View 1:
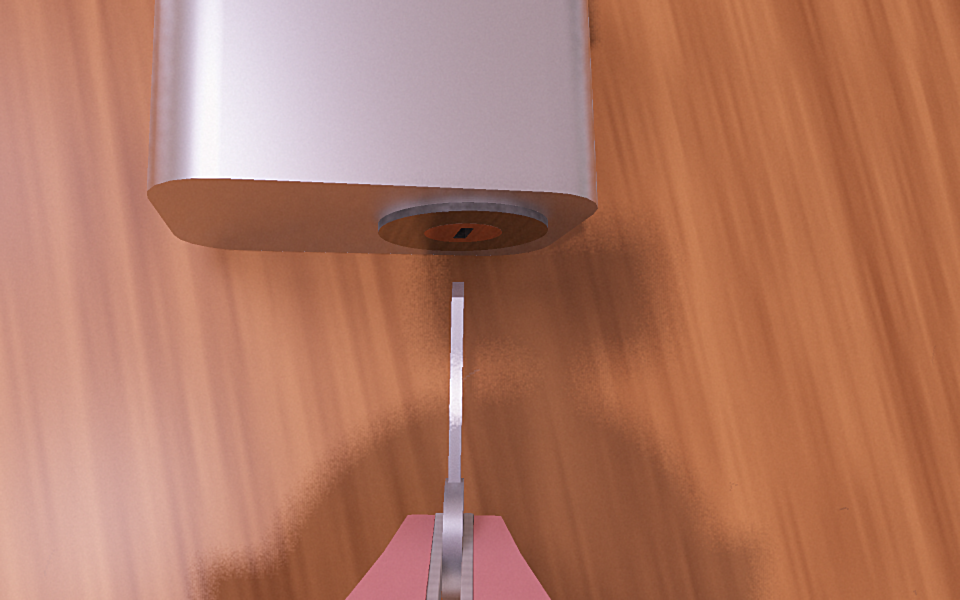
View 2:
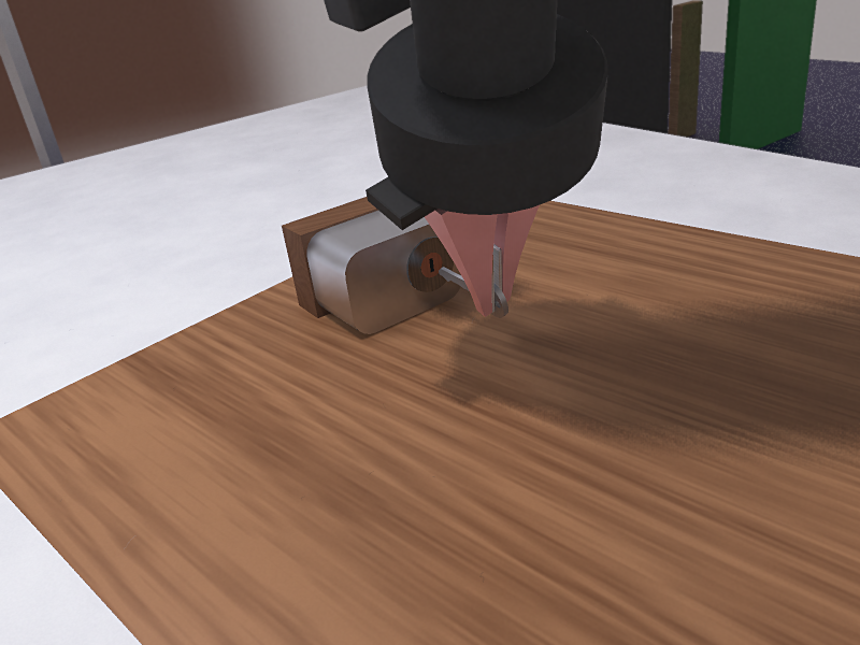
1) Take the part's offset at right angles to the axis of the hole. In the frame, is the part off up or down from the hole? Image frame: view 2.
down

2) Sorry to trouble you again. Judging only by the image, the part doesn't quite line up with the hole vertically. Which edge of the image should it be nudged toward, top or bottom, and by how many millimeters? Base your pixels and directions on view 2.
Top, 1.1 mm

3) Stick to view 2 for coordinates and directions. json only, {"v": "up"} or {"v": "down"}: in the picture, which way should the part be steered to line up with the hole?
{"v": "up"}

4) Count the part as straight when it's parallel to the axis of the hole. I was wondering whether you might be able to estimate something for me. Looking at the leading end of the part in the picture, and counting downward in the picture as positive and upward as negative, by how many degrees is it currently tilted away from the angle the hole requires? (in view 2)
-1.5°

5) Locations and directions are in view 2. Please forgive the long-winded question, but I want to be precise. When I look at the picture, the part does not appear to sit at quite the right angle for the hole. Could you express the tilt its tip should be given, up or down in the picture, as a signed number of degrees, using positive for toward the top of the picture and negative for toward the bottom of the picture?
-1.5°

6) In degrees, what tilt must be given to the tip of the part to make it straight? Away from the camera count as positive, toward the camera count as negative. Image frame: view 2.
-1.5°

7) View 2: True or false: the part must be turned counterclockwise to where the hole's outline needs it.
False

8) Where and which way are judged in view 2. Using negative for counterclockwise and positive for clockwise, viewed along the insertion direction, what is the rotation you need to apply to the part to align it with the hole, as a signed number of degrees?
+12.2°
